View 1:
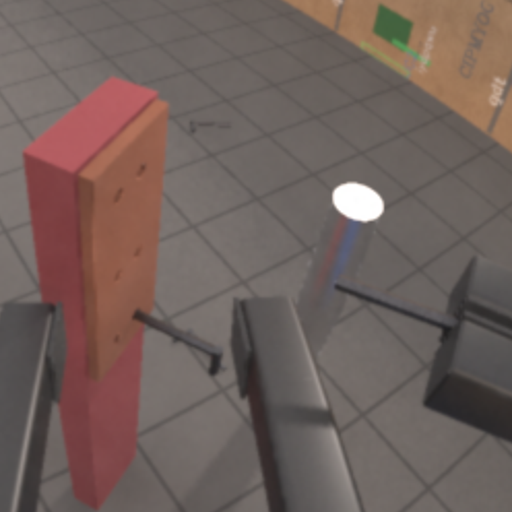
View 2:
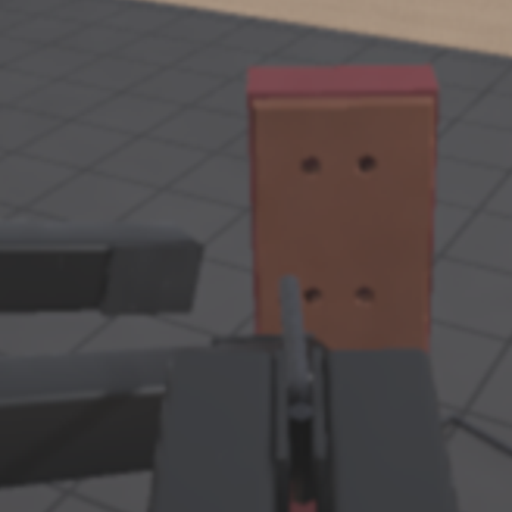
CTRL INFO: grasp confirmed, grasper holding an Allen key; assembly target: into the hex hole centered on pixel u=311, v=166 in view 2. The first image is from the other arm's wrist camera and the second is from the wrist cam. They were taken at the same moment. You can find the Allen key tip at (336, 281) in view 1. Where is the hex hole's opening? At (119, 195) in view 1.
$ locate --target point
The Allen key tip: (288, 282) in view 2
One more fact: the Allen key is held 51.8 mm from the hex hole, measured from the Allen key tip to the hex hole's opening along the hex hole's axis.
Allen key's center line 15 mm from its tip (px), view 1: (407, 307)
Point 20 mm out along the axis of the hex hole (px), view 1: (198, 229)
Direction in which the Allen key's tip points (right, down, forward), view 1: [-0.89, -0.33, 0.33]
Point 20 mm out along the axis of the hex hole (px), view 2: (314, 216)
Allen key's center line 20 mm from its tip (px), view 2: (295, 365)
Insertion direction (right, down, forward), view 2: [0.00, -0.39, 0.92]
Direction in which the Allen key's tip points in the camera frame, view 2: [-0.05, -0.39, 0.92]
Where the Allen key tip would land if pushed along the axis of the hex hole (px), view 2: (287, 136)
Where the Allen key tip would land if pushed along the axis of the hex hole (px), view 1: (108, 186)
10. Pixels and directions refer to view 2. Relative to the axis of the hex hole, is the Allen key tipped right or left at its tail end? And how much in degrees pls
Right, 2°
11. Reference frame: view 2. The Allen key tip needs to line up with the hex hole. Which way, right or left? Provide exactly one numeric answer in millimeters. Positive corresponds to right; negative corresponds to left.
4.3
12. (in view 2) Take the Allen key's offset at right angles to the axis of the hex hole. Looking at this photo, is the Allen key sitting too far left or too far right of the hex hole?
It's sitting too far left.
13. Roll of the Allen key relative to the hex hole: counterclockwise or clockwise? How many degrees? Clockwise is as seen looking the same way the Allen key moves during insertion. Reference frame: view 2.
Can't tell exactly from this view: probably between 29° clockwise and 18° counterclockwise. A closer look or another angle would help.
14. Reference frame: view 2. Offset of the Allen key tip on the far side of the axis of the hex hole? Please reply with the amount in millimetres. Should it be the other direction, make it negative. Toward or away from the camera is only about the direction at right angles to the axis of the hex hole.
-6.2
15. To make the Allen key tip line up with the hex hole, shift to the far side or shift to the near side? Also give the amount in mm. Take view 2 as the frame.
Far side, 6.2 mm
